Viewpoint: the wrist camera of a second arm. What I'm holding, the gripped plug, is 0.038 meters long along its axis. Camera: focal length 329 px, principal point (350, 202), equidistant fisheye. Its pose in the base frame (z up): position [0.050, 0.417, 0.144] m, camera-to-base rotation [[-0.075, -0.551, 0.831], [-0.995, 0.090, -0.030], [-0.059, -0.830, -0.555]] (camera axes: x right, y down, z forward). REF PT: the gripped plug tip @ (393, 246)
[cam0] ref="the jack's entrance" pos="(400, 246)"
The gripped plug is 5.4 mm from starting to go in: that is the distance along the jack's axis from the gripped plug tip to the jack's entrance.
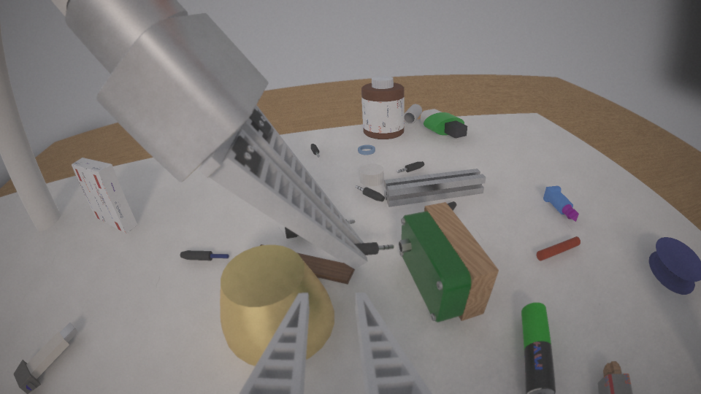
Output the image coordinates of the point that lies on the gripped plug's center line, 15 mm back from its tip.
(374, 248)
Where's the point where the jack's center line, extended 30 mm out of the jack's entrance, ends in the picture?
(360, 254)
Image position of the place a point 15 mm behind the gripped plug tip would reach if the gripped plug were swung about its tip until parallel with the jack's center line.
(373, 250)
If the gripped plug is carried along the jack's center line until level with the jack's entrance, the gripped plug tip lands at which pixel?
(400, 245)
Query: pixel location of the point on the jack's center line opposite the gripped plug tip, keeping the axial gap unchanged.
(393, 248)
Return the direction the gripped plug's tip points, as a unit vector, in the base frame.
[0.25, -0.93, -0.25]
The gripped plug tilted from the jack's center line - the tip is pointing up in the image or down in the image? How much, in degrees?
6° down
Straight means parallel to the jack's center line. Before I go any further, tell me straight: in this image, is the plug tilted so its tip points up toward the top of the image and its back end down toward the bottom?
No
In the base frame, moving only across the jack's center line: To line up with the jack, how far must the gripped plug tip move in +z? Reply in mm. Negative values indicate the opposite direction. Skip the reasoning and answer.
-0.7
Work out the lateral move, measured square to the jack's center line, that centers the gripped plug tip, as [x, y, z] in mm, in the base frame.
[-0.9, -0.1, -0.7]
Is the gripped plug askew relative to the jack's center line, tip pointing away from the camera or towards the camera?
away
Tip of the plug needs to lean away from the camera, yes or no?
No
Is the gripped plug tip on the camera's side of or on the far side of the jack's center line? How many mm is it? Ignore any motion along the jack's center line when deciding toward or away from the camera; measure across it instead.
Unclear from this view: probably between 10.0 mm to the camera's side and 2.0 mm to the far side. A closer look or another angle would help.
